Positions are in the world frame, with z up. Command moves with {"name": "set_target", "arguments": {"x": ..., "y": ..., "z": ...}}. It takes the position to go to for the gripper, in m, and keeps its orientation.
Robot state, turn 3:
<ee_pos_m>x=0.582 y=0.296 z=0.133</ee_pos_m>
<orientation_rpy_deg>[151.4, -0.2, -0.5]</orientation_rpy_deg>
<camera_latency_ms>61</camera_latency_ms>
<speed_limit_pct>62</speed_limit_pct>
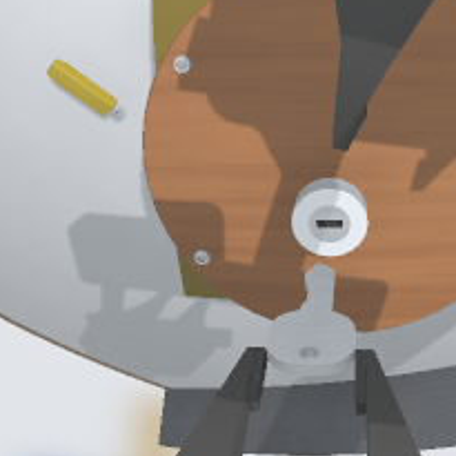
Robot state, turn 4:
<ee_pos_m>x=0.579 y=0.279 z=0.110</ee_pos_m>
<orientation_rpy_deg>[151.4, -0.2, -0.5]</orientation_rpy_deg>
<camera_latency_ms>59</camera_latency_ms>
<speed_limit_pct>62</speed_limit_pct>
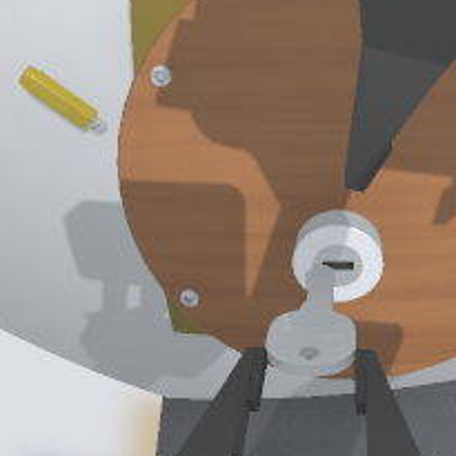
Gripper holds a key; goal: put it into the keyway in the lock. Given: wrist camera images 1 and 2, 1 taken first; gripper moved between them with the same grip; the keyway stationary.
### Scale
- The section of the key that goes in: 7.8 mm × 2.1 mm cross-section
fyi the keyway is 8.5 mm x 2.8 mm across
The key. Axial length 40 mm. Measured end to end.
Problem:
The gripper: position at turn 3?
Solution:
x=0.582 y=0.296 z=0.133

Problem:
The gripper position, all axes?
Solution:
x=0.579 y=0.279 z=0.110
